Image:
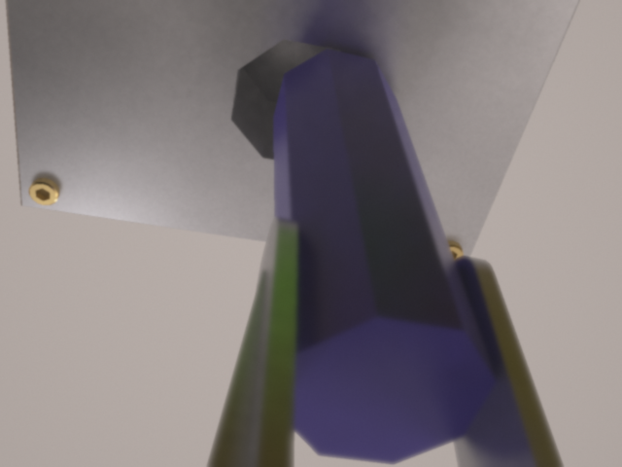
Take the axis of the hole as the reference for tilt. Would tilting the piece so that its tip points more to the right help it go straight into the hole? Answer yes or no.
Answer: yes
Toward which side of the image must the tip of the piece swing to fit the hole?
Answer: Right
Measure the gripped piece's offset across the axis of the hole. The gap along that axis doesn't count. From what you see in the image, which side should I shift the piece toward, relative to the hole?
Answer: The left
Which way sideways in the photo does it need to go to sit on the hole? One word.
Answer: left
